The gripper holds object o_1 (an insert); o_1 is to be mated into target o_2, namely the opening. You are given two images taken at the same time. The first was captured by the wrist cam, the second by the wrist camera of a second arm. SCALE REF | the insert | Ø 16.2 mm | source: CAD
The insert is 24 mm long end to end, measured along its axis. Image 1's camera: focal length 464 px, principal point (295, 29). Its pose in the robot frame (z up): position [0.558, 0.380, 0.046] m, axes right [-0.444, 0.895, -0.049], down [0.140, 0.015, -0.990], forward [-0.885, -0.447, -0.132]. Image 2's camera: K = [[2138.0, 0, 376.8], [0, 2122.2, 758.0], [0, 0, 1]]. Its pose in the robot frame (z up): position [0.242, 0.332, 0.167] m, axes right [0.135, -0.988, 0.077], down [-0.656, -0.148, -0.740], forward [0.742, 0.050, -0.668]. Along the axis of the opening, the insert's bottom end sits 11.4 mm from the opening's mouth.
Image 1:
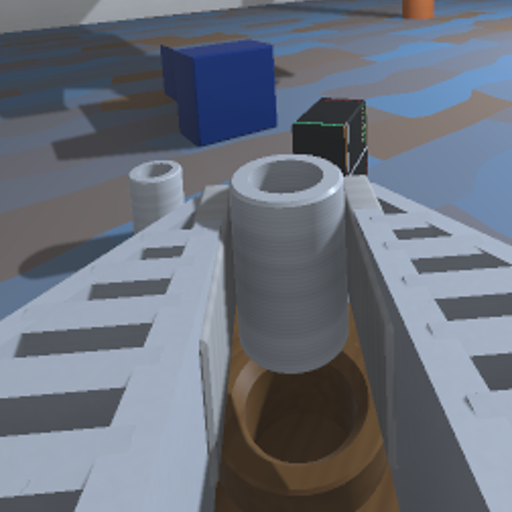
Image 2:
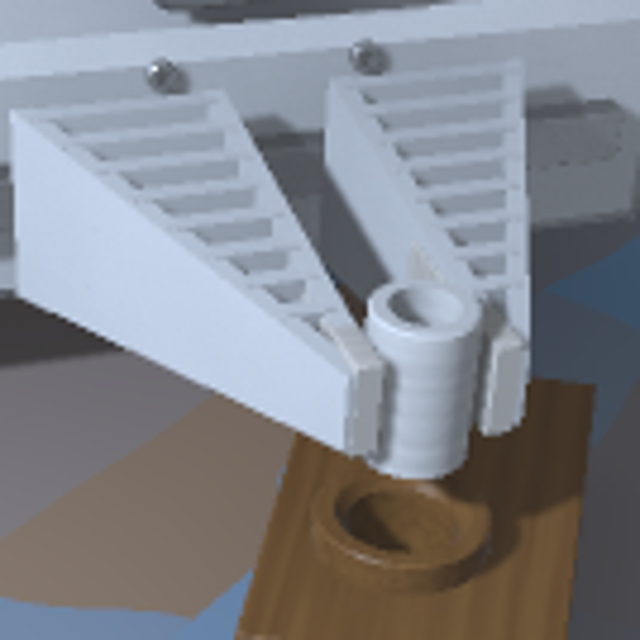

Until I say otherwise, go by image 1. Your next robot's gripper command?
It's lined up and straight, so slide it straight in.
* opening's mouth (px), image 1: (299, 393)
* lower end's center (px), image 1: (293, 326)
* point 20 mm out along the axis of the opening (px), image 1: (293, 272)
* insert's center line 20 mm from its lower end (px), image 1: (287, 198)
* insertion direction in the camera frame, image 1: [0.05, 0.99, 0.13]
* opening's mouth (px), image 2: (403, 511)
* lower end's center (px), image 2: (411, 447)
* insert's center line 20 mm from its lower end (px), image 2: (423, 328)
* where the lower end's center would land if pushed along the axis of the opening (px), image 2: (404, 511)
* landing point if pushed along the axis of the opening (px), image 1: (297, 394)
